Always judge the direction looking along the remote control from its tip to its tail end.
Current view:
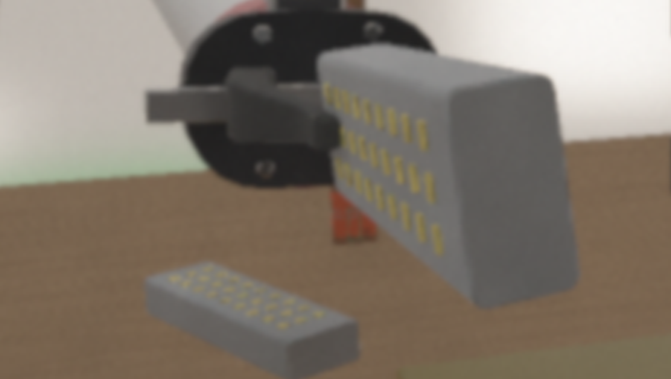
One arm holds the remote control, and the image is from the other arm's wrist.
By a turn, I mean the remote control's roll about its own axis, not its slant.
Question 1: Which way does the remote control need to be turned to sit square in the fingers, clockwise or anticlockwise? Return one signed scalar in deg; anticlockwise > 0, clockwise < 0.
-7
